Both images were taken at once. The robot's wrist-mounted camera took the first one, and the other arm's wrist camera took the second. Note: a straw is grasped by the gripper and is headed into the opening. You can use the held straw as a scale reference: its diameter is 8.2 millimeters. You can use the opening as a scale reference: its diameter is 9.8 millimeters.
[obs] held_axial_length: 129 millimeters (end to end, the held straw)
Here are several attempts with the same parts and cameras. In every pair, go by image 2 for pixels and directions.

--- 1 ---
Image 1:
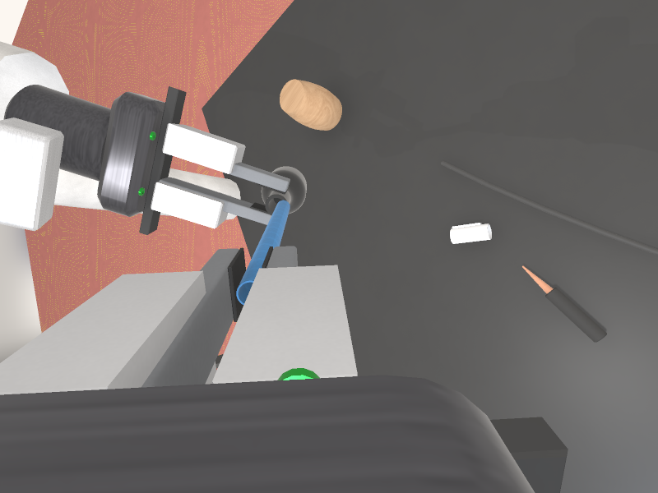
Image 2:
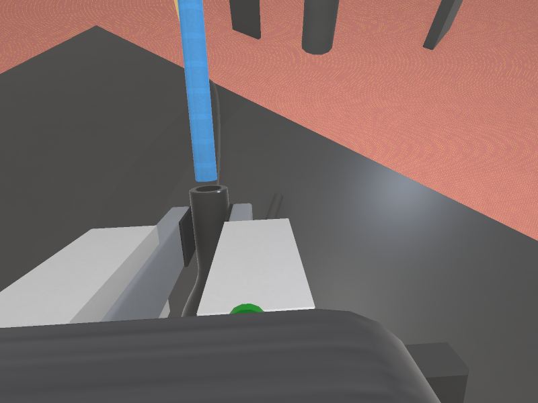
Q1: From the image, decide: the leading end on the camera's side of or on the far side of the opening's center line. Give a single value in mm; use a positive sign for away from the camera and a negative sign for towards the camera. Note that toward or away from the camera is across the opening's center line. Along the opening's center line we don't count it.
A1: 4
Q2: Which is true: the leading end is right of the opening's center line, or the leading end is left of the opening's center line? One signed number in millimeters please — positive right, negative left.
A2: 0
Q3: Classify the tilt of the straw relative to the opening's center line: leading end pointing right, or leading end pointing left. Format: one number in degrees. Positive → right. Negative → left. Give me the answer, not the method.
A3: -1
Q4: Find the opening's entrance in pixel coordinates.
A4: (208, 188)
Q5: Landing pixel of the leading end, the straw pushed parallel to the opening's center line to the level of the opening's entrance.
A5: (207, 186)
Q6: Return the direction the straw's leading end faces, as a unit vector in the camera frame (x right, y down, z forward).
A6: [0.04, 0.97, 0.25]

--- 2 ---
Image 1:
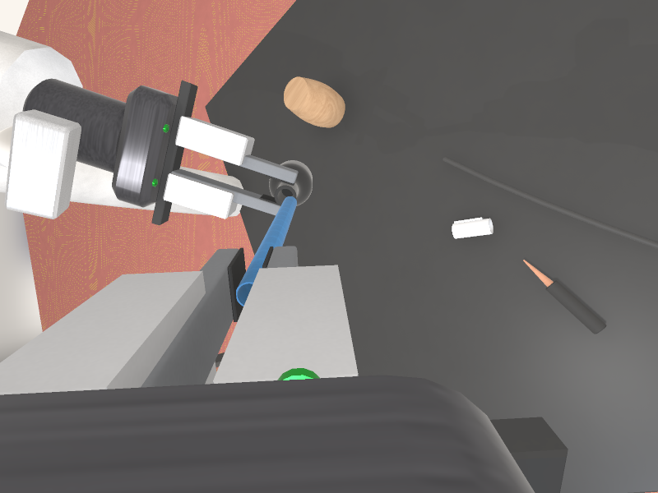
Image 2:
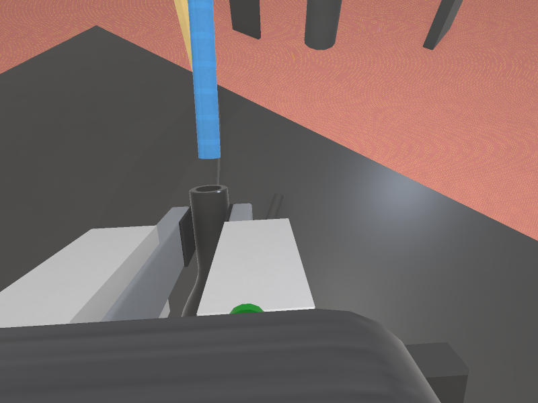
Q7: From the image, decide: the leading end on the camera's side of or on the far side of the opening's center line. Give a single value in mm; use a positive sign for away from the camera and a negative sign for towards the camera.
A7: 4
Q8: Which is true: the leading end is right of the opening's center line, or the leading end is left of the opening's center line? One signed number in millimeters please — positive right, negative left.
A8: 2
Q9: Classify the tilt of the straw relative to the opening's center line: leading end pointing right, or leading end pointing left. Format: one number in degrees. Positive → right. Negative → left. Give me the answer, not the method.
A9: -2
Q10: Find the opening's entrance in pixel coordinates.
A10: (208, 188)
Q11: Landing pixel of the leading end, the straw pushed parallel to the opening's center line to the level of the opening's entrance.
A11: (212, 186)
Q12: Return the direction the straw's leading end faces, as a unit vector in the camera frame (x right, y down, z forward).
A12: [0.00, 0.96, 0.28]

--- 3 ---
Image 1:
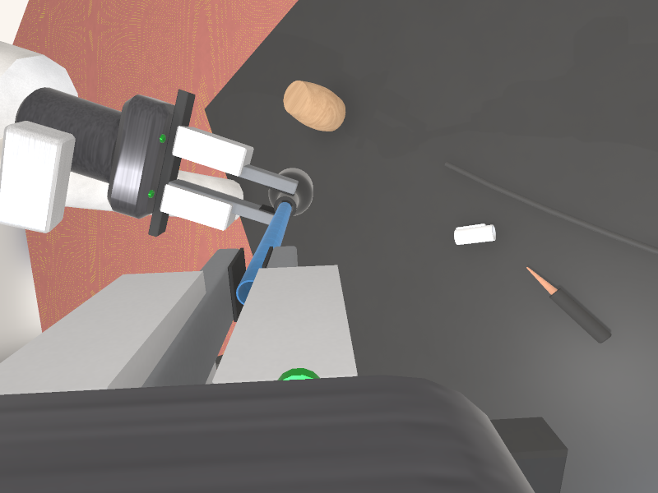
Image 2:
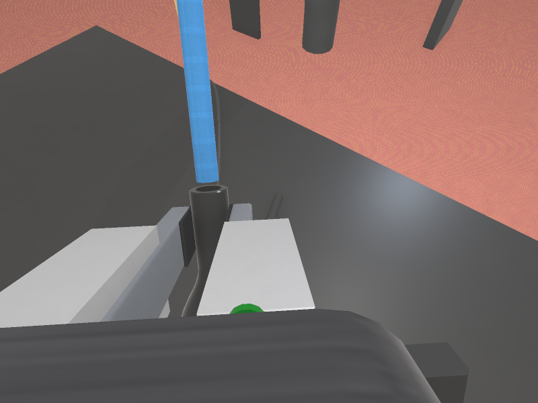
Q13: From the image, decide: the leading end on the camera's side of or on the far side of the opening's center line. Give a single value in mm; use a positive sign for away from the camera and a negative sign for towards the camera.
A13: 0
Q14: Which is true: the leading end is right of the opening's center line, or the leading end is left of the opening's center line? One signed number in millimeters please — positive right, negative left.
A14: 0
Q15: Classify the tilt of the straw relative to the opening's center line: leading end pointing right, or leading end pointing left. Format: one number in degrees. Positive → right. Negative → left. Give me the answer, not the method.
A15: 0
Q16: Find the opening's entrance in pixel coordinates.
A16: (208, 188)
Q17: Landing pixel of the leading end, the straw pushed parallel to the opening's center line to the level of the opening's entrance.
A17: (208, 188)
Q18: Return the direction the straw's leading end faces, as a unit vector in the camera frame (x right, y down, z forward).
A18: [0.05, 0.96, 0.26]
